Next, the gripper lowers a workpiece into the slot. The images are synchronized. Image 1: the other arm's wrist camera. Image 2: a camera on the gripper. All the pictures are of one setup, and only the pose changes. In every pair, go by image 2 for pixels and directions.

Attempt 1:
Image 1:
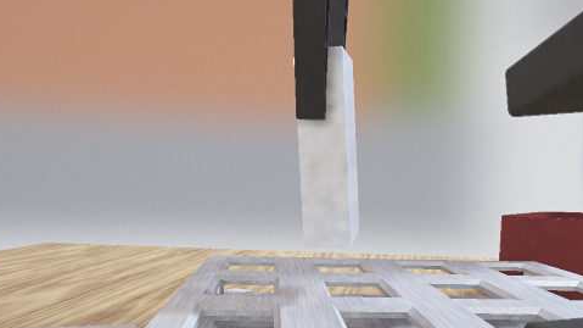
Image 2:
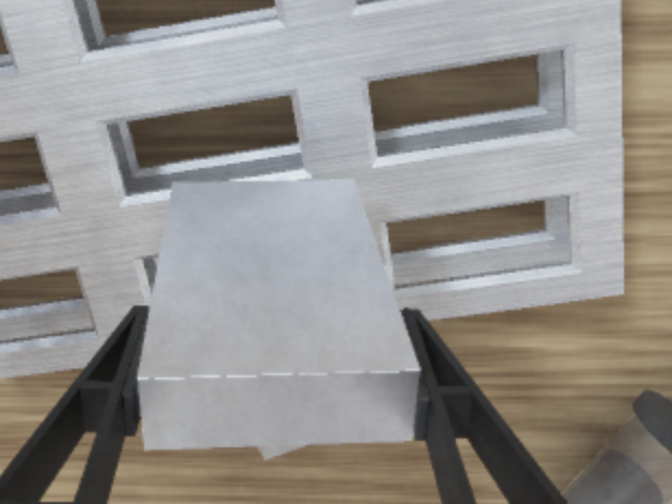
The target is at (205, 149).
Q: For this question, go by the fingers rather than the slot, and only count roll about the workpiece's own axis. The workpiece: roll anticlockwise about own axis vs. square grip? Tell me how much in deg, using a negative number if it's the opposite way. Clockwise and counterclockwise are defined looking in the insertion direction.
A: 0
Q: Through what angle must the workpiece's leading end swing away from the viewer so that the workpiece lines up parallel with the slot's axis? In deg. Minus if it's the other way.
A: 3
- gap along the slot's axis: 19 mm

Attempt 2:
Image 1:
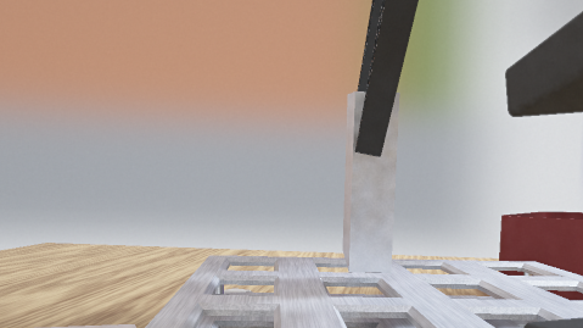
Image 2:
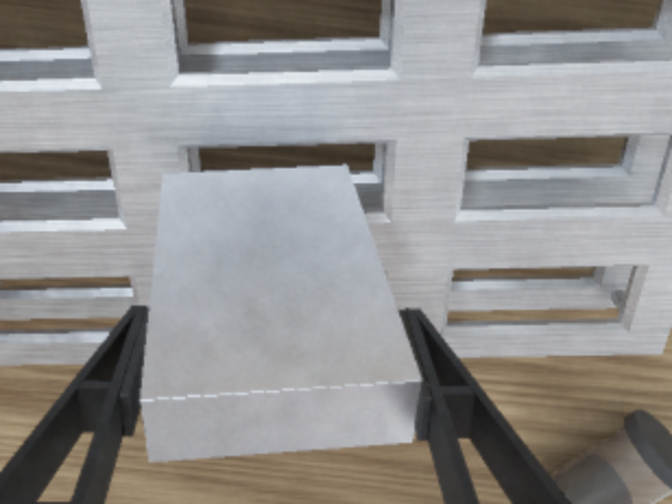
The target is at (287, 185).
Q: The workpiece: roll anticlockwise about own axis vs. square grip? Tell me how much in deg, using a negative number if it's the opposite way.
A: 0
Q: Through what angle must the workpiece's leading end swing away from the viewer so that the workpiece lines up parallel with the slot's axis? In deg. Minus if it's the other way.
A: 0
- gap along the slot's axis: 9 mm

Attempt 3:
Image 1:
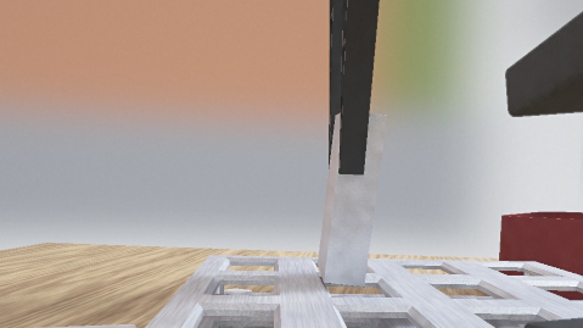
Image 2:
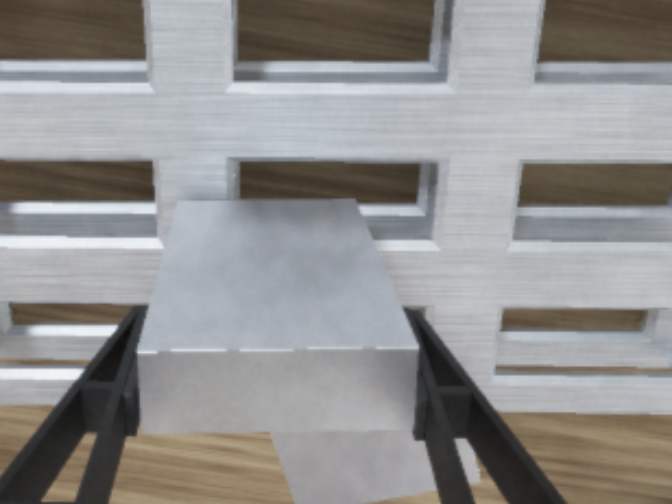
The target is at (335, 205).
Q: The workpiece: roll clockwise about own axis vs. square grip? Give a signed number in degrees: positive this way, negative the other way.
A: 0
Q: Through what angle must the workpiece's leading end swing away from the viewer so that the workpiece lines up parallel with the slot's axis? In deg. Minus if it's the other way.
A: -5
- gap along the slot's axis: 2 mm

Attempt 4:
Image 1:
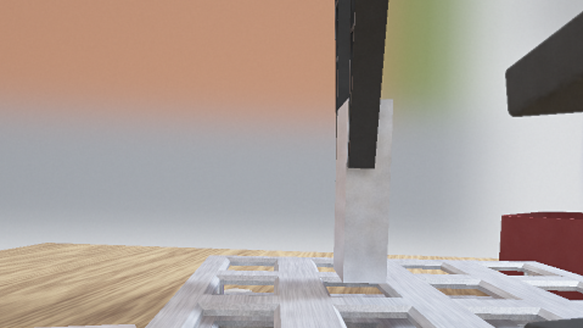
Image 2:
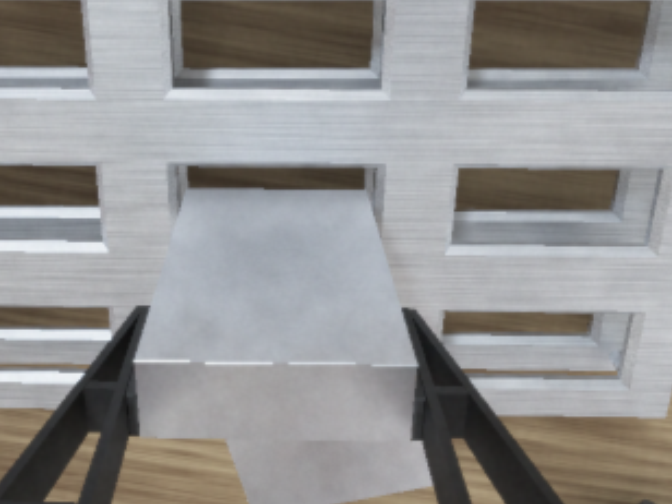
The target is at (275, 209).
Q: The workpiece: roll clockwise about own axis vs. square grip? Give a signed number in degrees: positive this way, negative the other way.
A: 0
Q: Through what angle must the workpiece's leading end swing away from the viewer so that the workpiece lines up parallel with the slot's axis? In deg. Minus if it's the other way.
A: 0
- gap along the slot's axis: 4 mm

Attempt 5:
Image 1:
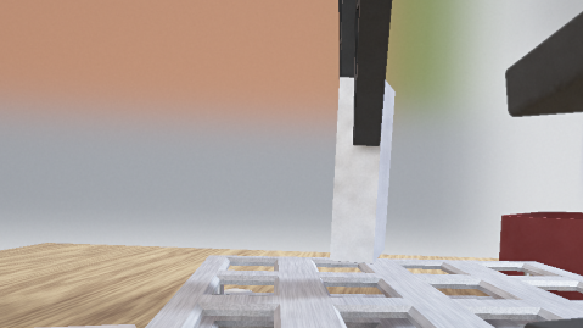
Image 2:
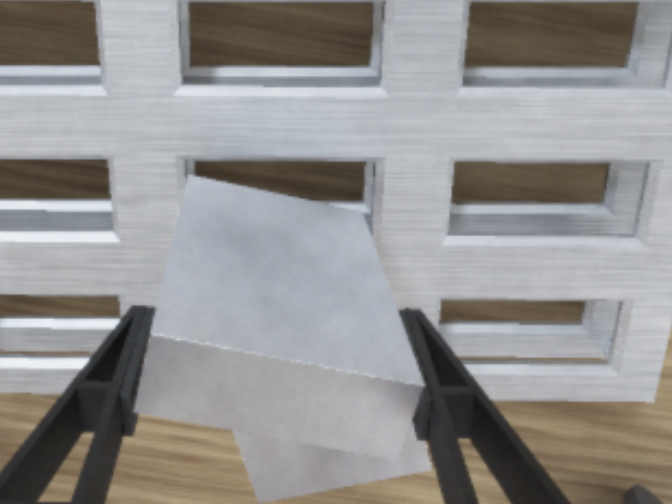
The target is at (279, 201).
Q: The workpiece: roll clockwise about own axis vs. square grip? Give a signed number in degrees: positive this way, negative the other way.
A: 13
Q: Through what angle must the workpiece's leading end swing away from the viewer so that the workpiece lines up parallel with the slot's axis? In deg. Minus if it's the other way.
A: -1
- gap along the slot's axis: 12 mm

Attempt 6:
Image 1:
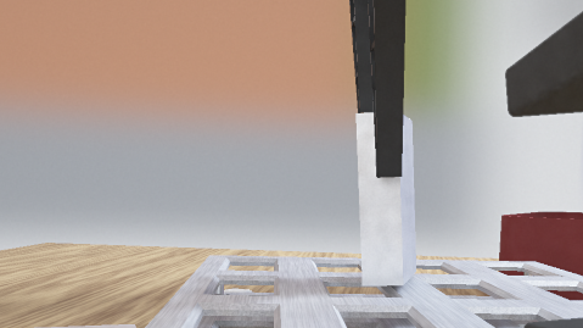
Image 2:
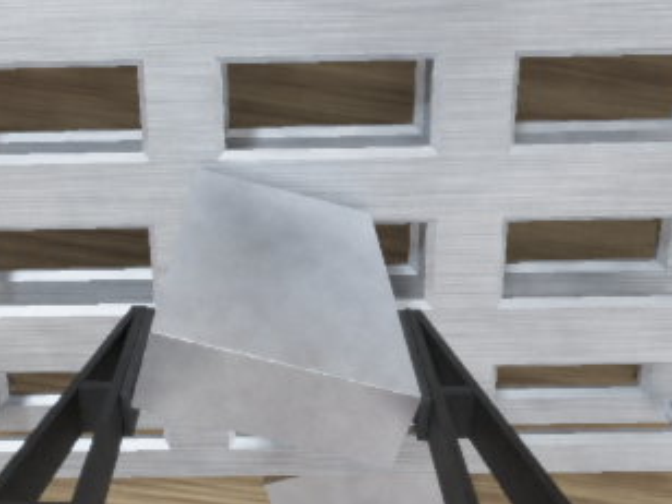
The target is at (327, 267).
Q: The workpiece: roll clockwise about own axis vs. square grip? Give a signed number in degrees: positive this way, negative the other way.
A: 16
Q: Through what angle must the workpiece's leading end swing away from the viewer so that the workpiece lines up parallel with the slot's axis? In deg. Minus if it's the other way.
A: 4
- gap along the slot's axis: 2 mm
